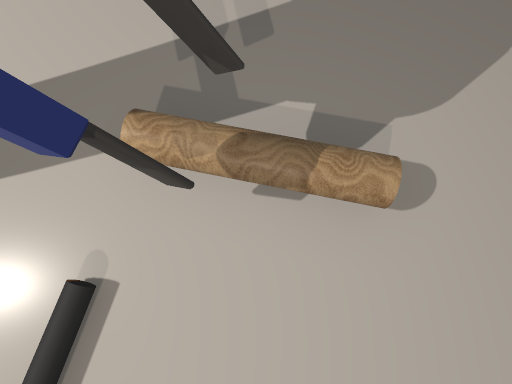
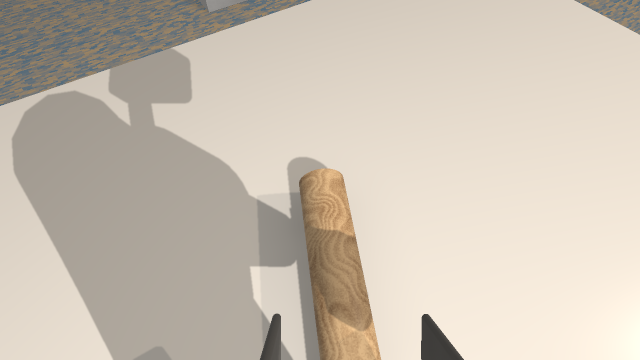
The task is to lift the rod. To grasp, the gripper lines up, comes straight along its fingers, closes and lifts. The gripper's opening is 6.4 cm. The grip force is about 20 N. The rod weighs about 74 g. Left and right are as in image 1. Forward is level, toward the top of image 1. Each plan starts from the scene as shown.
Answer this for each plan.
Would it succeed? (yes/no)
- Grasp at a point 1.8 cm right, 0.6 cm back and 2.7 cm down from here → yes
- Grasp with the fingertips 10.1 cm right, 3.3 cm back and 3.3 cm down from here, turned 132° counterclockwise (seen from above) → no
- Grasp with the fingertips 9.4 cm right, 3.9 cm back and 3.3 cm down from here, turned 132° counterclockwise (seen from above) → no
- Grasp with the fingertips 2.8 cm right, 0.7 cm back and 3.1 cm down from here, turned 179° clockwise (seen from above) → yes
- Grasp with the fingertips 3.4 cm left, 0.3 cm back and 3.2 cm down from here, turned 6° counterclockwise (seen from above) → yes
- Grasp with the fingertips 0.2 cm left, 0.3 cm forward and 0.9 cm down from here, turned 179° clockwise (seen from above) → no
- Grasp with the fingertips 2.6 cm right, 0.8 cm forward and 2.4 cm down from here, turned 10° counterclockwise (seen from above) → yes
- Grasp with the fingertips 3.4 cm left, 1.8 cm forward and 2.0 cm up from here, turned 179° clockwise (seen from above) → no
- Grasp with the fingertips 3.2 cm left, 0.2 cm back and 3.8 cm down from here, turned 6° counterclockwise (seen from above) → yes
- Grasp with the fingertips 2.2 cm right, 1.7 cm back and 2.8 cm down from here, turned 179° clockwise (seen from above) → yes
